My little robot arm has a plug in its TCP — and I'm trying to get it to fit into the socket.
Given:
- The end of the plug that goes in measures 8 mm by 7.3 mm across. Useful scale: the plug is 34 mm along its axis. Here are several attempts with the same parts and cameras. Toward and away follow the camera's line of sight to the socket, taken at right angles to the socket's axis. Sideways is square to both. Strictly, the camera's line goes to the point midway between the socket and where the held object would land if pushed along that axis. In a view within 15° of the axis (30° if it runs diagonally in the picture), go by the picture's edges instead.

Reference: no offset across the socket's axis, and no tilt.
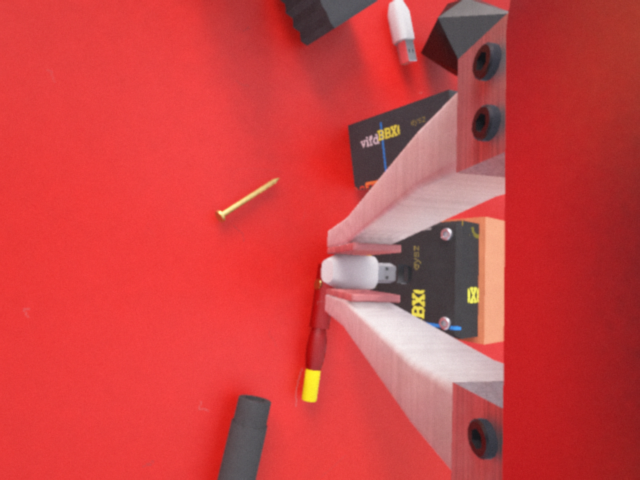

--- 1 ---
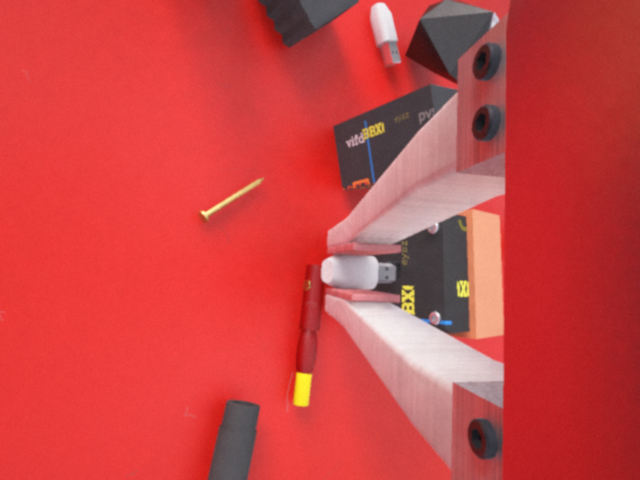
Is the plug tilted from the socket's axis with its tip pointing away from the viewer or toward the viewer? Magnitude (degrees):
0°

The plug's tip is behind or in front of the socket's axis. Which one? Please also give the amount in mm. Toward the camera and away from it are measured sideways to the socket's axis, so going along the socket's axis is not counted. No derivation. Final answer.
In front, 1.2 mm

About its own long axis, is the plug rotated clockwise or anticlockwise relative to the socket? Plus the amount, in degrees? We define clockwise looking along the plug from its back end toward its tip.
Clockwise, 3°
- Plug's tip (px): [389, 273]
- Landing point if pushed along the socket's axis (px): [395, 273]

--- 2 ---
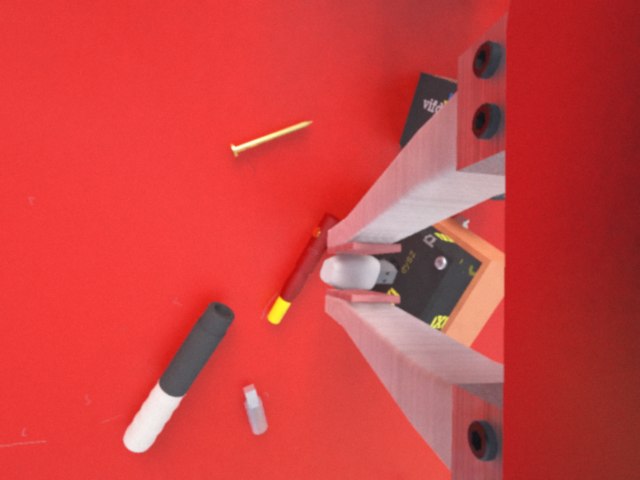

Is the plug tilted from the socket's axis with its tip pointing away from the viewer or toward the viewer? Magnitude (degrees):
Away, 5°

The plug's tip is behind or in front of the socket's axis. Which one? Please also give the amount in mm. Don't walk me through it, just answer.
In front, 3.3 mm

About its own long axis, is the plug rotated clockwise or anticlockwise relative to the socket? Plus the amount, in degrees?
Anticlockwise, 6°
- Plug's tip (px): [389, 273]
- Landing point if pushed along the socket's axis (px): [397, 274]

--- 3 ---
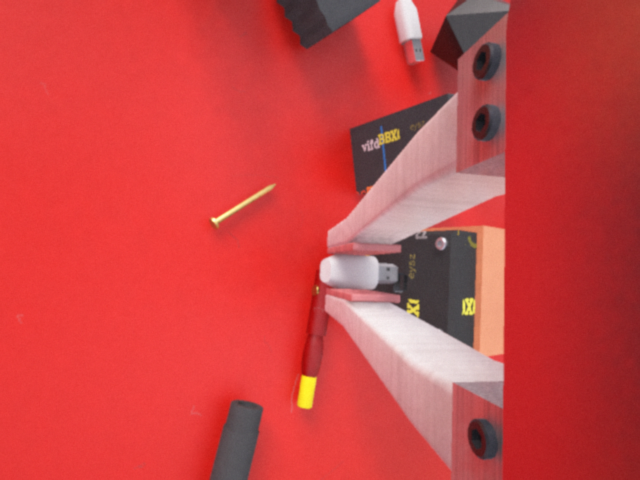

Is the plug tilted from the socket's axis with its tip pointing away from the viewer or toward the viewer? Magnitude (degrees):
0°

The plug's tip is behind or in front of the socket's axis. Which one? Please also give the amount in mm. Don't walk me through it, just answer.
In front, 0.9 mm

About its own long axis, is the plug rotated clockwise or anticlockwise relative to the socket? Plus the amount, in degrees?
Anticlockwise, 1°
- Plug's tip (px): [391, 273]
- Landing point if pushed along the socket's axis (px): [402, 274]

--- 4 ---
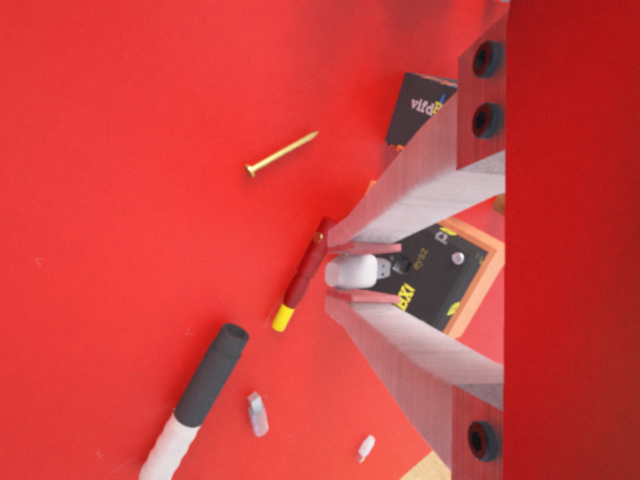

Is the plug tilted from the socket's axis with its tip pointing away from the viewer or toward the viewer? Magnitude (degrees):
0°

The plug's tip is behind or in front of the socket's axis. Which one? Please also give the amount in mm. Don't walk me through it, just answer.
In front, 0.1 mm

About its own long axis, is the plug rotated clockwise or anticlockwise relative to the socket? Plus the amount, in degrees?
Anticlockwise, 24°
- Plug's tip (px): [382, 268]
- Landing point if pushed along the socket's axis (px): [403, 265]

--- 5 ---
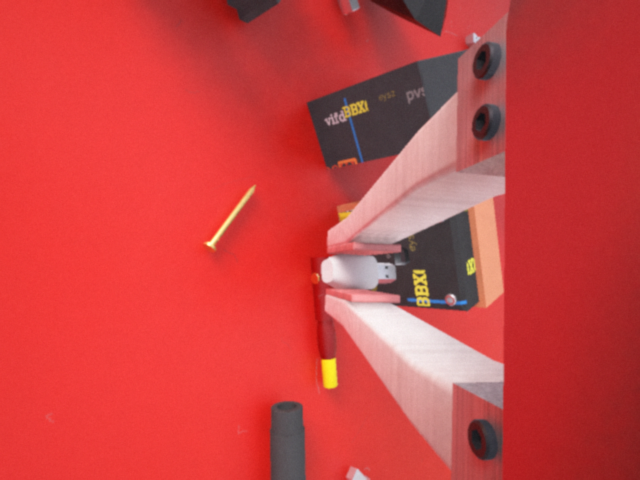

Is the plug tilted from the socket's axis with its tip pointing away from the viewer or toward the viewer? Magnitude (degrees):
Toward, 1°

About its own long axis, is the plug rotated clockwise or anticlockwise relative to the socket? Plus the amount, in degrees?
Anticlockwise, 8°
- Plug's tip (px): [389, 273]
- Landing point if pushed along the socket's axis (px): [405, 265]

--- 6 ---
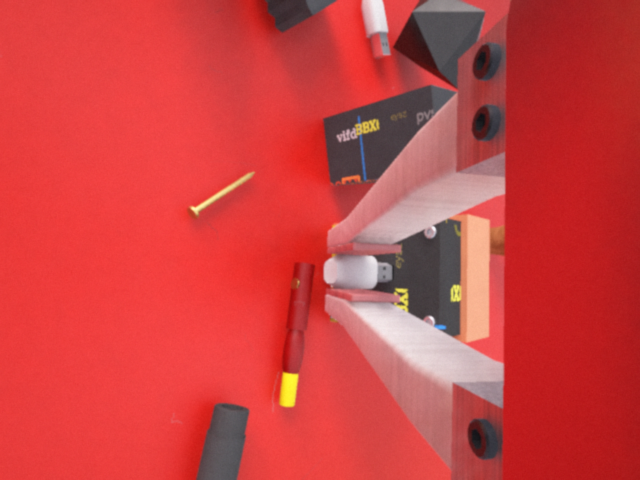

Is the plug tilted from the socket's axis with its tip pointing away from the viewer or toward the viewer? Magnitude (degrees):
0°

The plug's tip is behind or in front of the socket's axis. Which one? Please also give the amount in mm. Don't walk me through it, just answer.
Behind, 0.1 mm

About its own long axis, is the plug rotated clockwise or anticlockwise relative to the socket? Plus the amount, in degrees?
0°
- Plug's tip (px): [385, 272]
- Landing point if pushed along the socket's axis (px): [386, 272]

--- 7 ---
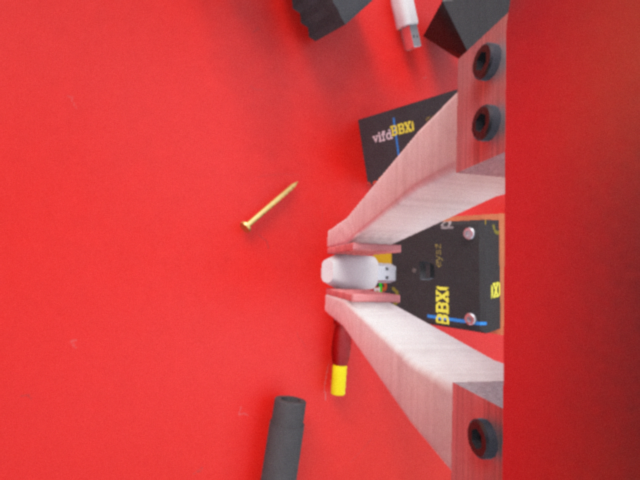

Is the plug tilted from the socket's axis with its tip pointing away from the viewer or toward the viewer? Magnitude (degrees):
Toward, 1°

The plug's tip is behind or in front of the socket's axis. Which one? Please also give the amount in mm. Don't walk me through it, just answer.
Behind, 3.8 mm

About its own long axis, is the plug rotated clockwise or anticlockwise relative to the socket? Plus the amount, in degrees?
Anticlockwise, 1°
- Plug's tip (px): [389, 273]
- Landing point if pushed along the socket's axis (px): [419, 269]
